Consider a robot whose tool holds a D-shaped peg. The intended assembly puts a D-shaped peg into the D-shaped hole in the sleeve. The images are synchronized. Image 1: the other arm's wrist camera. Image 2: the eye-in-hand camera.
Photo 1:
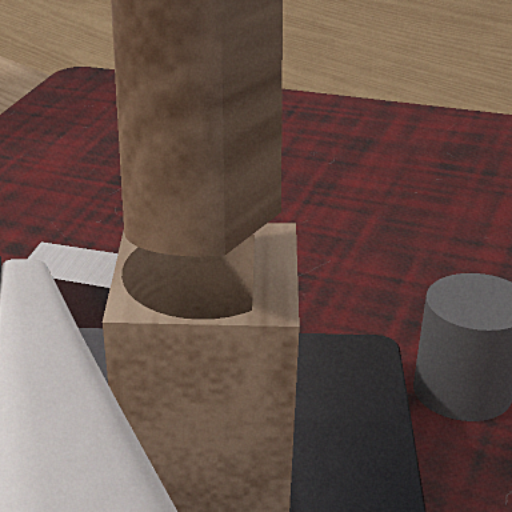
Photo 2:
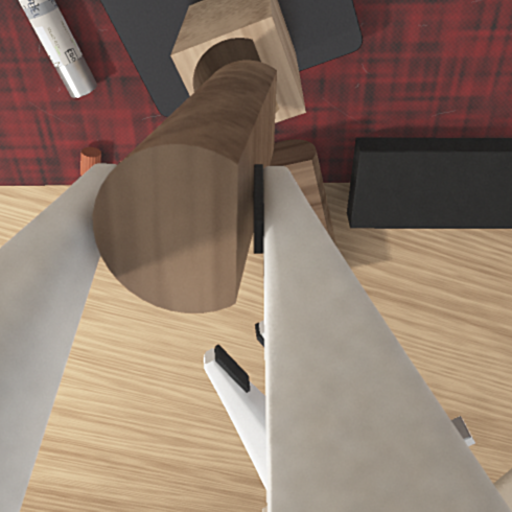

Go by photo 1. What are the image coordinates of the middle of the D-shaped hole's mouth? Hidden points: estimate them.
[204, 270]
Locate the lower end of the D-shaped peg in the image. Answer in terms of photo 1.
[209, 227]
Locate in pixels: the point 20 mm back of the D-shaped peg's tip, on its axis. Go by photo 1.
[206, 127]
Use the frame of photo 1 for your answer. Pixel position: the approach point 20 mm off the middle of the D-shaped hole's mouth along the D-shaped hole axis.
[202, 185]
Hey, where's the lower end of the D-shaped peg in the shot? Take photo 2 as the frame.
[248, 109]
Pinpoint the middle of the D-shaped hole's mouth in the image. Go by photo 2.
[240, 84]
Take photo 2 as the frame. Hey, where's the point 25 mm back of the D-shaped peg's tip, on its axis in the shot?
[238, 127]
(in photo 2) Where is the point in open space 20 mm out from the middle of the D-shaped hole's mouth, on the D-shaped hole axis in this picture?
[239, 108]
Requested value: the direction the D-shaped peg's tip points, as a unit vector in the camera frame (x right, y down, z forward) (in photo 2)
[0.11, -0.38, 0.92]
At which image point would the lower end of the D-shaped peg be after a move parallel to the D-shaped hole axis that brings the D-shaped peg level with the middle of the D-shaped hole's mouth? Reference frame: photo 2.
[248, 94]
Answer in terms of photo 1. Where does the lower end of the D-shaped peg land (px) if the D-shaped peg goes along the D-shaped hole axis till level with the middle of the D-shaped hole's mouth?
[209, 282]
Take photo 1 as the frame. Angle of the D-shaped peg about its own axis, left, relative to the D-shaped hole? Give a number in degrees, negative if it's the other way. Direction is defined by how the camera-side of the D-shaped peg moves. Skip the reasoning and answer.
21.7
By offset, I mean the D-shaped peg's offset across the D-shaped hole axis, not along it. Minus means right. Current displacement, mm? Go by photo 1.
-1.1 mm
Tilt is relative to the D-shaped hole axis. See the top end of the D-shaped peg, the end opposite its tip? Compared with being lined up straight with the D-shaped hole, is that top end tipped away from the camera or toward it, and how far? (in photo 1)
Away from the camera, 13.5 degrees.
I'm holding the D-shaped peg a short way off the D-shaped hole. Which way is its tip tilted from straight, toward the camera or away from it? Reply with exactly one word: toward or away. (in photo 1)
toward
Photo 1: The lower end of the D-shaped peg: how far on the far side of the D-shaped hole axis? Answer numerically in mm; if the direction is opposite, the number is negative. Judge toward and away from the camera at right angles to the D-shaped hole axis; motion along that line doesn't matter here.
-4.4
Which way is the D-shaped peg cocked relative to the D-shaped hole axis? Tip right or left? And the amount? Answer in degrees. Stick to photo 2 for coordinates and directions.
Right, 6.5°
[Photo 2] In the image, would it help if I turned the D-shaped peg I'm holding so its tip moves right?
No
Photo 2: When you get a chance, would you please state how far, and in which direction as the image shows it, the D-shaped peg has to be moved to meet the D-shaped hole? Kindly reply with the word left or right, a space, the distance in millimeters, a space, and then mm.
left 3.1 mm
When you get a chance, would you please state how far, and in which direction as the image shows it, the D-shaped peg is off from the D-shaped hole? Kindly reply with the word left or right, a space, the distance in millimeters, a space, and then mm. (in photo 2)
right 3.1 mm
